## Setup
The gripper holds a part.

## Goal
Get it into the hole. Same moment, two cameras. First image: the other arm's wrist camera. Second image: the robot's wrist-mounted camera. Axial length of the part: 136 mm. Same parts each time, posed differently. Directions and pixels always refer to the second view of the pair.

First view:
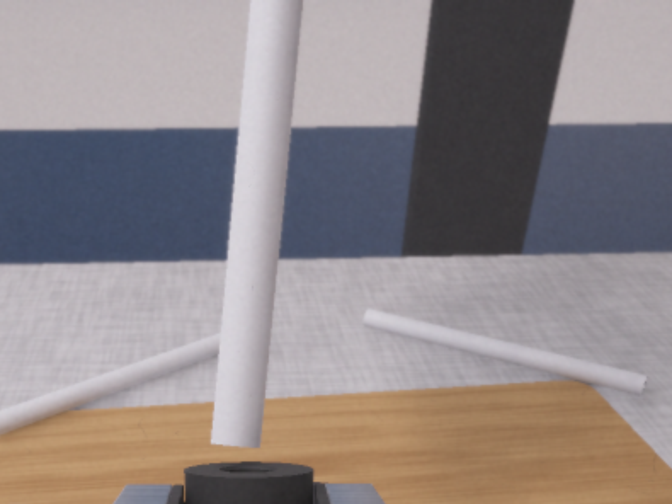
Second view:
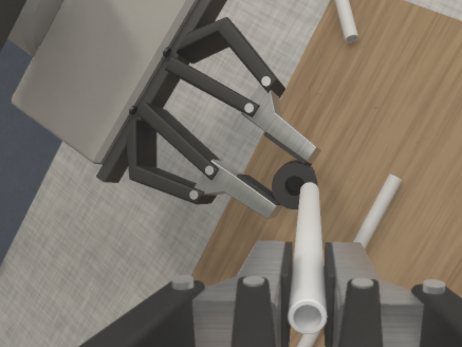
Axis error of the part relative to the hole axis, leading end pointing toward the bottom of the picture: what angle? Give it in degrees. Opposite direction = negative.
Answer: -7
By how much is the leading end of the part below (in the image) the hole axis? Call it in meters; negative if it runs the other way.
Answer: +0.0022
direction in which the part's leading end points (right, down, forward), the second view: [0.02, -0.35, 0.94]

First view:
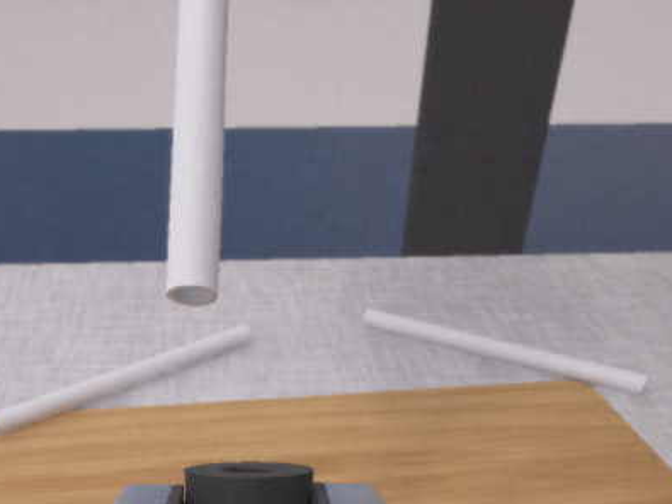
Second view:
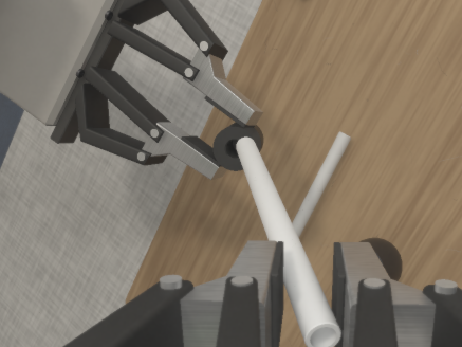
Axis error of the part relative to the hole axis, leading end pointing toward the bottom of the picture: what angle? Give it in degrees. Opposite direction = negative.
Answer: -12
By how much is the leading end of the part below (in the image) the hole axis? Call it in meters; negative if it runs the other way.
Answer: -0.0052
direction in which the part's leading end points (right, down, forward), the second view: [-0.23, -0.53, 0.82]

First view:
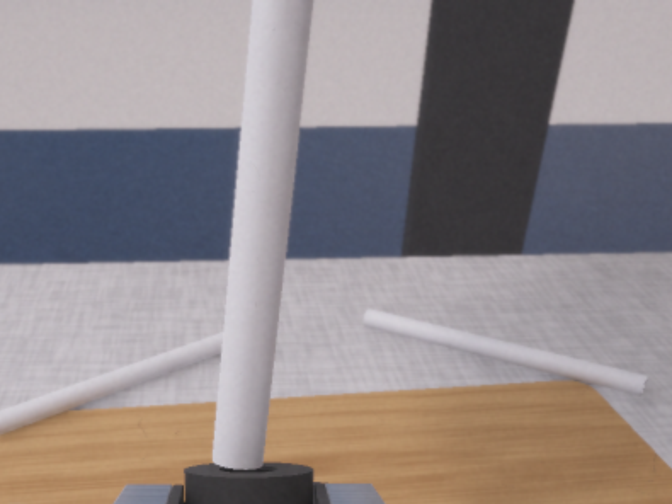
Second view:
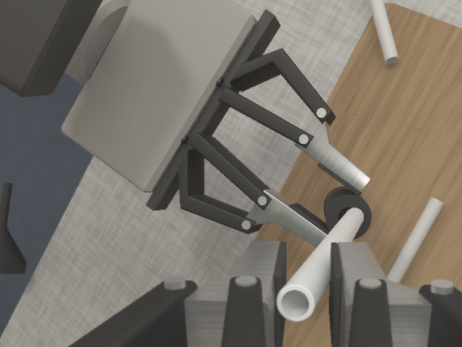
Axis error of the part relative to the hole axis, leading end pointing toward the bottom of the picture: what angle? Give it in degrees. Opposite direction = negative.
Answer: 0
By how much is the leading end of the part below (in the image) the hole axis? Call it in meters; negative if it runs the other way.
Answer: -0.0004
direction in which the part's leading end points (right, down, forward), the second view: [0.20, -0.24, 0.95]
